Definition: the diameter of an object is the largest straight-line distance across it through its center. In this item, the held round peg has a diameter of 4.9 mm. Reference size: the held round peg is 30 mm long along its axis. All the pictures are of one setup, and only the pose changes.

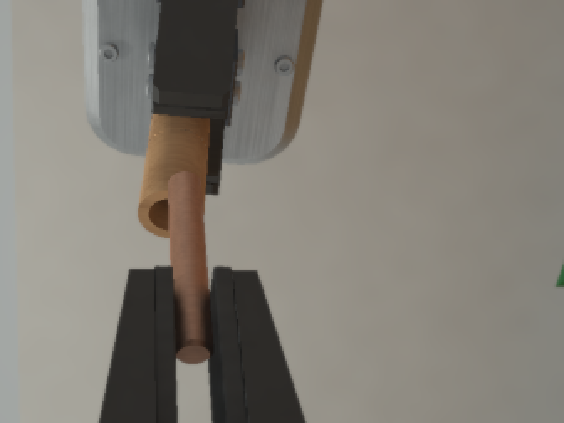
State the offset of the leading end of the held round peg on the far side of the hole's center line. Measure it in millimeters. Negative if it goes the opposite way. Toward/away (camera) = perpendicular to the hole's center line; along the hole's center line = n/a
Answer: -8.0
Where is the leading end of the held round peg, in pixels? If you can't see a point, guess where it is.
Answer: (184, 181)

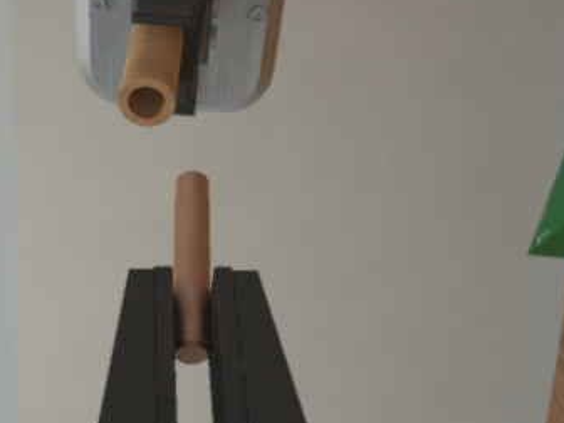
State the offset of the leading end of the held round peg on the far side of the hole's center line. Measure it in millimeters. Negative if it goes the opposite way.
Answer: -7.1
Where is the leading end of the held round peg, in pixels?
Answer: (192, 181)

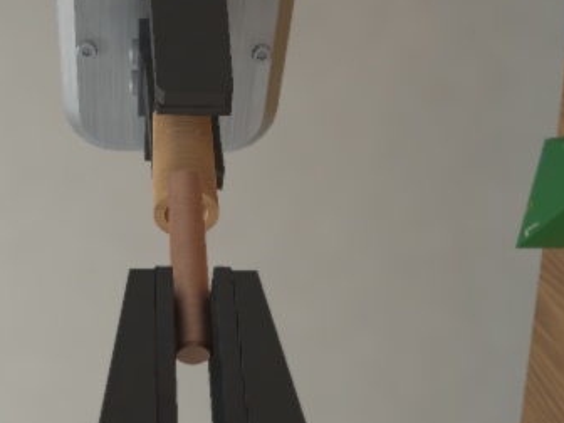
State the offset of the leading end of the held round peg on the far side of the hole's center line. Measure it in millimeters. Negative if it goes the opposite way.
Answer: -9.4
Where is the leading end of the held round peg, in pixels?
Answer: (184, 180)
